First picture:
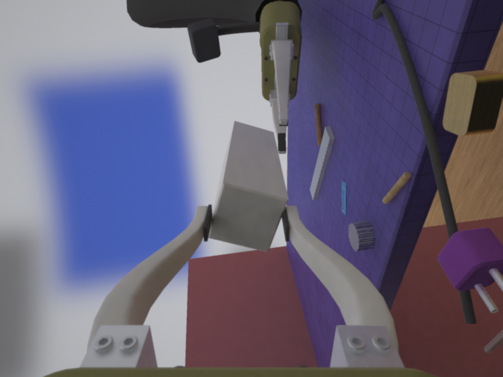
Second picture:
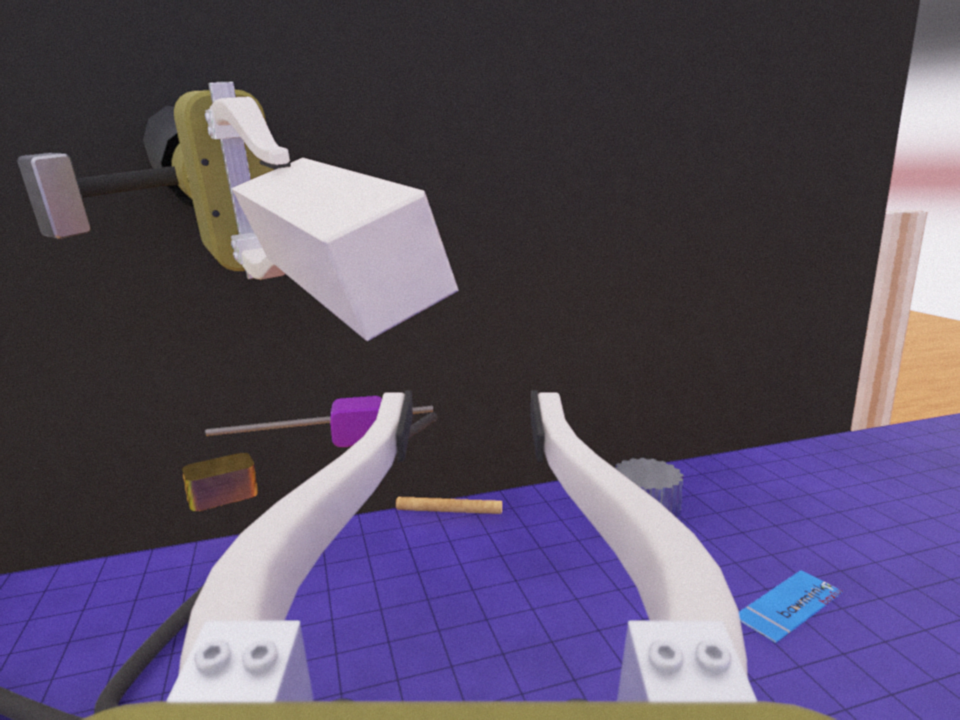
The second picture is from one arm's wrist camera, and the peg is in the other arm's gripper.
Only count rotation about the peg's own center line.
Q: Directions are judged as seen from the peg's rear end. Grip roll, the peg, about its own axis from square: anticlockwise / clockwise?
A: Clockwise
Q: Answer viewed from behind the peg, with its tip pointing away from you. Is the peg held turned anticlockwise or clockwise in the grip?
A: Clockwise
